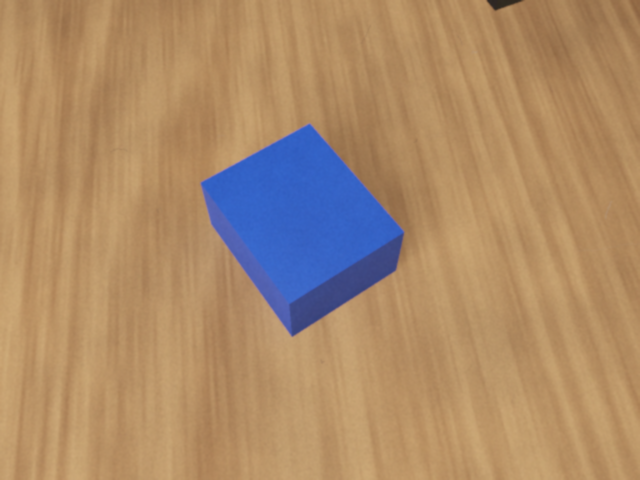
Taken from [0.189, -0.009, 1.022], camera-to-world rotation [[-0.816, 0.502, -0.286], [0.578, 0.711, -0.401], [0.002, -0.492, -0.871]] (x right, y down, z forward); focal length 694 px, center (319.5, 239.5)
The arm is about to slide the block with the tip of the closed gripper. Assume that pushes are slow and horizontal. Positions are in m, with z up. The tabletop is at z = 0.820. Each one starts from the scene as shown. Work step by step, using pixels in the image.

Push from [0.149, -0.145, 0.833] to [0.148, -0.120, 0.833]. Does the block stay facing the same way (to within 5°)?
Center of mass: [301, 227]
Path: [180, 167] to [223, 217]
Looking along the push, its line passes 0.017 m right of the center of mass.
Pushing on the right turns it counterclockwise.
Answer: No.

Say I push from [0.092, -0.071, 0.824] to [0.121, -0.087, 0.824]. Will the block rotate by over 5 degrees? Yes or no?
Center of mass: [301, 227]
Path: [452, 255] to [351, 264]
Looking along the push, its line passes 0.010 m left of the center of mass.
Pushing on the left turns it clockwise.
Answer: Yes

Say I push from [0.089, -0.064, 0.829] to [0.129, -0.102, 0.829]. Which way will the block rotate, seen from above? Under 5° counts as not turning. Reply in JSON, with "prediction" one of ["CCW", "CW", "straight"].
Center of mass: [301, 227]
Path: [475, 257] to [304, 235]
Looking along the push, its line passes 0.001 m left of the center of mass.
The fingertip meets that side 43° from head-on, so it slides along it, and the force ends up left of the center of mass.
That turns it clockwise.
Answer: {"prediction": "CW"}

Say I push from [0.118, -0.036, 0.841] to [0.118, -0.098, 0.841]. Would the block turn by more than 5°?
Center of mass: [301, 227]
Path: [474, 367] to [341, 207]
Looking along the push, its line passes 0.012 m right of the center of mass.
Pushing on the right turns it counterclockwise.
Answer: Yes

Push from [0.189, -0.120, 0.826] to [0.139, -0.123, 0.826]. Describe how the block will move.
Center of mass: [301, 227]
Path: [111, 296] to [243, 212]
Looking along the push, its line passes 0.020 m left of the center of mass.
Pushing on the left turns it clockwise.
Answer: It slides, and turns clockwise by about 20° (seen from above).
